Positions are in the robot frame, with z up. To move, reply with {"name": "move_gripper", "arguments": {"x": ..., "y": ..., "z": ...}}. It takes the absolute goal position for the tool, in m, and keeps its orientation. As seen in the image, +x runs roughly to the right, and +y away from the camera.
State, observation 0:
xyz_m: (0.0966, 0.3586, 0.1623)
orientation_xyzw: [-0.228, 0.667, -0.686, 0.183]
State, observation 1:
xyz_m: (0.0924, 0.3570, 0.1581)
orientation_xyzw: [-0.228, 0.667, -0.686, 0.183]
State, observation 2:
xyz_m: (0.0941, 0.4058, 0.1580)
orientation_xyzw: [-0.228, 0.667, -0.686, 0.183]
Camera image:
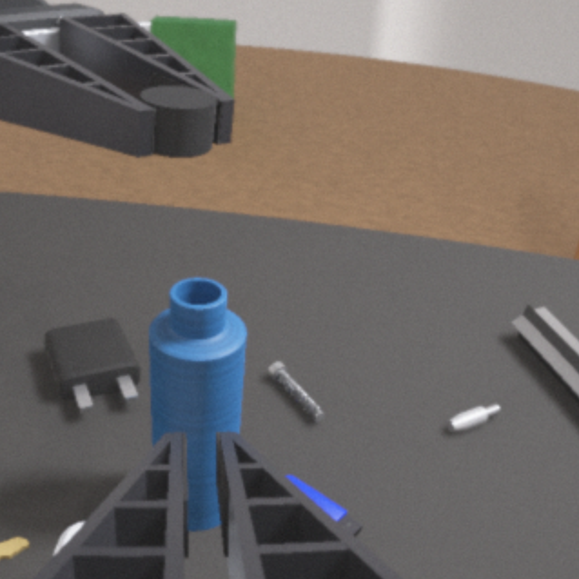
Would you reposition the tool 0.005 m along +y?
{"name": "move_gripper", "arguments": {"x": 0.0941, "y": 0.4108, "z": 0.1580}}
